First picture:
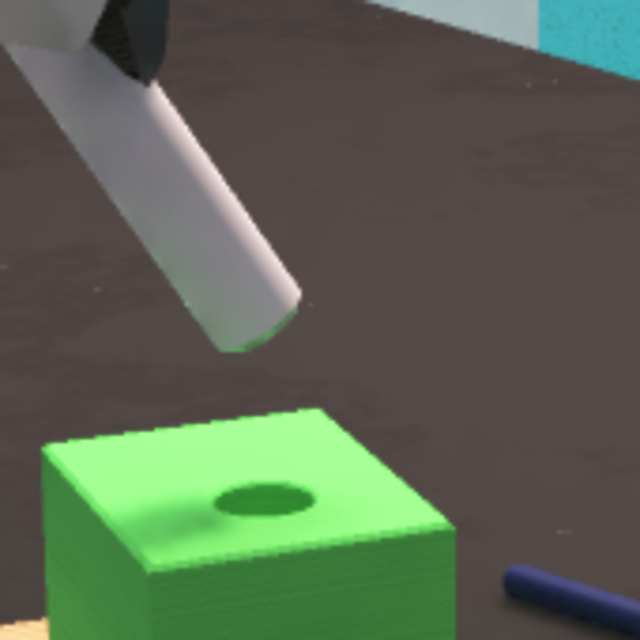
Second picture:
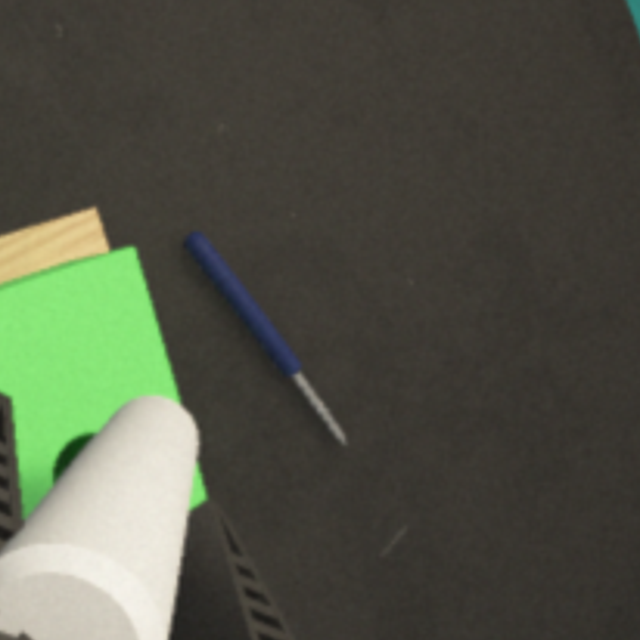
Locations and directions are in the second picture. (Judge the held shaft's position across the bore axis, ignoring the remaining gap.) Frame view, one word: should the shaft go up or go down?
down
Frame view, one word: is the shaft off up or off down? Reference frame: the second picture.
up
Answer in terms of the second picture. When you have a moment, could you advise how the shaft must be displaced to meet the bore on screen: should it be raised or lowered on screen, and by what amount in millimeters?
Lowered, 11.5 mm
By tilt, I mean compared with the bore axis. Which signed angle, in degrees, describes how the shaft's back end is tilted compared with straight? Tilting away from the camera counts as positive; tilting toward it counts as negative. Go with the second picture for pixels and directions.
-30°
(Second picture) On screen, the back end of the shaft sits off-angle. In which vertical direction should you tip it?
Up
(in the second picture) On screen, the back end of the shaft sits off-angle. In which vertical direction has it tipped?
Down
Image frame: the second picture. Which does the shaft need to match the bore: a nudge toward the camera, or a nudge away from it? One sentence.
It needs a nudge away from the camera.
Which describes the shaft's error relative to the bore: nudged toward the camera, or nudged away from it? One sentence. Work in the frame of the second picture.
It's nudged toward the camera.
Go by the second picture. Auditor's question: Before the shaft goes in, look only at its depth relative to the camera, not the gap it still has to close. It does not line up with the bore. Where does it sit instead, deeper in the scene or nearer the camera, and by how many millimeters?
Nearer the camera, 3.5 mm
